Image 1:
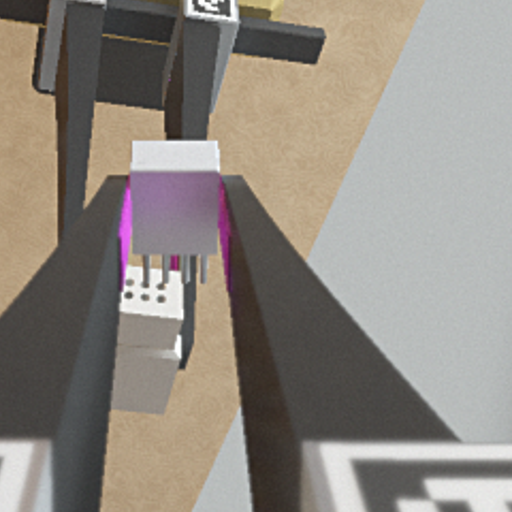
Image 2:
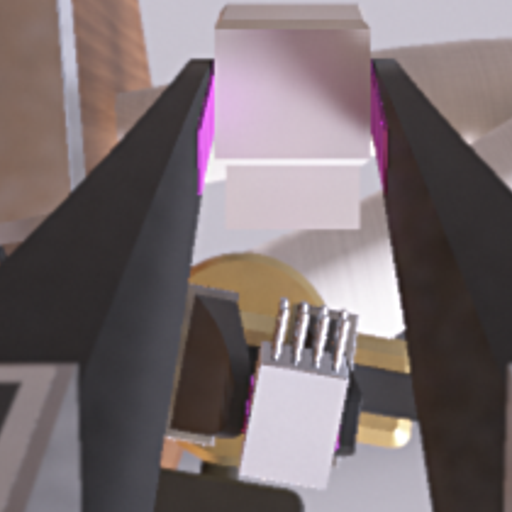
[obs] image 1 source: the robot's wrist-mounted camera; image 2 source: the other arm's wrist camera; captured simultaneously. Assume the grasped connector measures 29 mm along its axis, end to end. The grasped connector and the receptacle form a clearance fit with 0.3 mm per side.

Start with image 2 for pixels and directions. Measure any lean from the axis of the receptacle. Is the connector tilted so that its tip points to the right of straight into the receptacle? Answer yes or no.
yes
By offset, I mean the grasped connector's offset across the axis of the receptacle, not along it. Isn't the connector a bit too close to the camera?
No
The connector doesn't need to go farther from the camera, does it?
No, it doesn't.
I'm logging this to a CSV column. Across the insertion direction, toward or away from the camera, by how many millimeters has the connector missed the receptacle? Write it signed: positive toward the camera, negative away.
-16
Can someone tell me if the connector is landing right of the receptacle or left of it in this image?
It's landing right of it.
